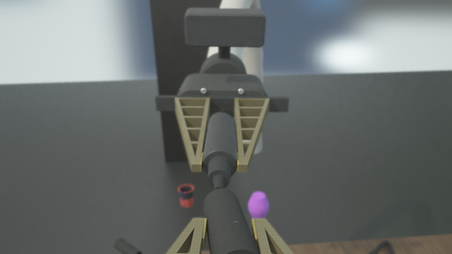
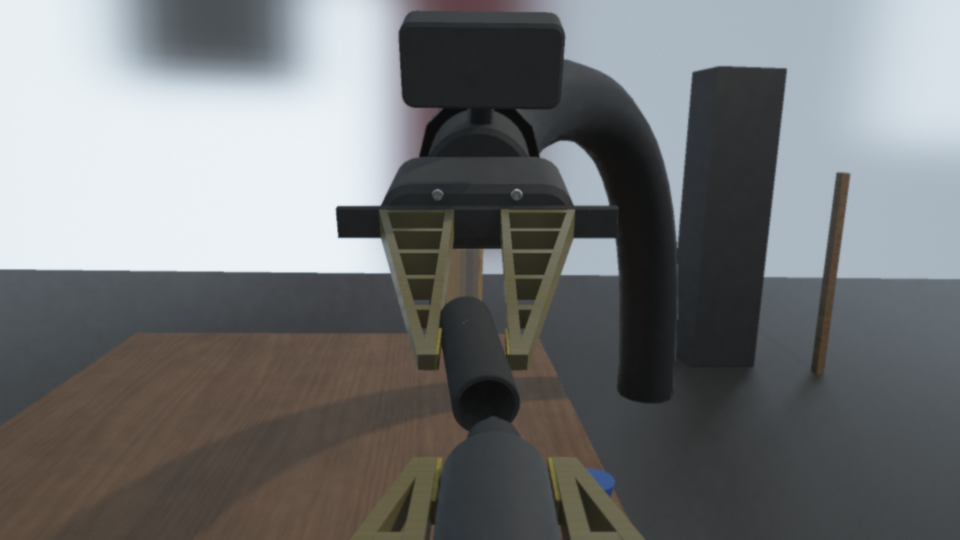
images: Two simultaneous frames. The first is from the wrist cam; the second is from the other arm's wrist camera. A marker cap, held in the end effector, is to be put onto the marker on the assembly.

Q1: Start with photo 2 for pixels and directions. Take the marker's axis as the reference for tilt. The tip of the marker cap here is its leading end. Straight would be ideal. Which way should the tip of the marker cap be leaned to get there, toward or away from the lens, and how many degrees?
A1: Toward the lens, 10°

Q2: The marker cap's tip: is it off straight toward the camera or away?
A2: Away, by 10°.

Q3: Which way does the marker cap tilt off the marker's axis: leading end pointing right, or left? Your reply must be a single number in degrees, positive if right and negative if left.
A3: 8

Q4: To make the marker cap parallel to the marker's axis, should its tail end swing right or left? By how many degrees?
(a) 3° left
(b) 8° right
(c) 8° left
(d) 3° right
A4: b
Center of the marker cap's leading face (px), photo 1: [221, 204]
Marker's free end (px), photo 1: [218, 190]
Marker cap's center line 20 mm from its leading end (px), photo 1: [226, 227]
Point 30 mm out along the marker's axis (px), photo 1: [216, 230]
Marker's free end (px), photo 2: [493, 424]
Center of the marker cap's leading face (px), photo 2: [486, 405]
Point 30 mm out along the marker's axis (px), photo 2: [491, 376]
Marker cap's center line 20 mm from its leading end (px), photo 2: [476, 365]
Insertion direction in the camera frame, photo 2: [0.00, 0.19, -0.98]
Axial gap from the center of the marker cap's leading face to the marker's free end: 12 mm
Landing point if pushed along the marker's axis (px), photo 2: [486, 426]
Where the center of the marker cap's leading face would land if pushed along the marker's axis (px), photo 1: [221, 190]

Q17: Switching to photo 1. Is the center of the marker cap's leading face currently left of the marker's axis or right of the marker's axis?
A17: Right

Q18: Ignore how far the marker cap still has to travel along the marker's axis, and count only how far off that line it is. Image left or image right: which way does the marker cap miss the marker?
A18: Image right
